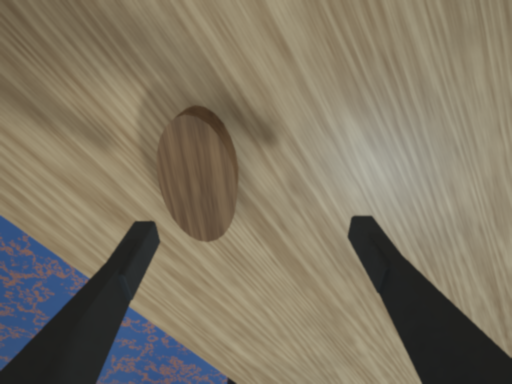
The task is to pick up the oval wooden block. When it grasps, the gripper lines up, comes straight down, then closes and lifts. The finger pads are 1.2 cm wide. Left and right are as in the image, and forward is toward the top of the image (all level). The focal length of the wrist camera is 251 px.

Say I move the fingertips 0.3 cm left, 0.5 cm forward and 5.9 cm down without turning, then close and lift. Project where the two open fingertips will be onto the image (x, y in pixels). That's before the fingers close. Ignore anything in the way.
(178, 175) and (316, 172)

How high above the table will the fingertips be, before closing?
0.9 cm

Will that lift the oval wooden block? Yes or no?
No

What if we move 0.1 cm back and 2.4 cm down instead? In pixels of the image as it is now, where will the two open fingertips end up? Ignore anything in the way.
(171, 208) and (335, 204)

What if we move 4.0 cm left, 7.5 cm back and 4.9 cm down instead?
(145, 269) and (264, 266)

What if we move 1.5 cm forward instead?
(152, 207) and (353, 202)

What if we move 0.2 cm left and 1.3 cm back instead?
(158, 252) and (340, 247)
